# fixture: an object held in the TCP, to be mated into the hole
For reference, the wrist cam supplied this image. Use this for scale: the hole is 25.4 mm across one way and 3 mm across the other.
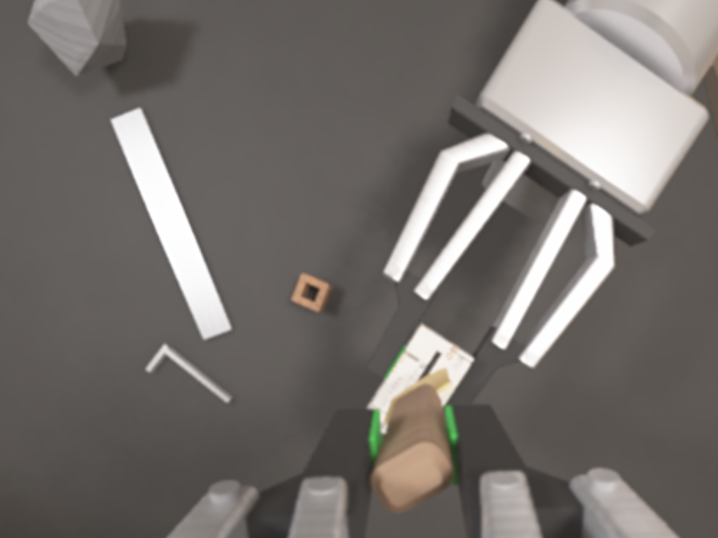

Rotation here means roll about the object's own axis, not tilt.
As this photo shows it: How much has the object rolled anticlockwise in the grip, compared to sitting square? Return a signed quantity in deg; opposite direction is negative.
29.3
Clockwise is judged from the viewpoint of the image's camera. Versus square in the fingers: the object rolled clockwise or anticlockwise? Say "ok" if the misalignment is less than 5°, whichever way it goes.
anticlockwise
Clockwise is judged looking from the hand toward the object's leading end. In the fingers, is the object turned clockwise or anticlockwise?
anticlockwise
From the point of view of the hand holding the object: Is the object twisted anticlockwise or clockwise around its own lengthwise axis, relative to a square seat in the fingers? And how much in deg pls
anticlockwise, 29.3°
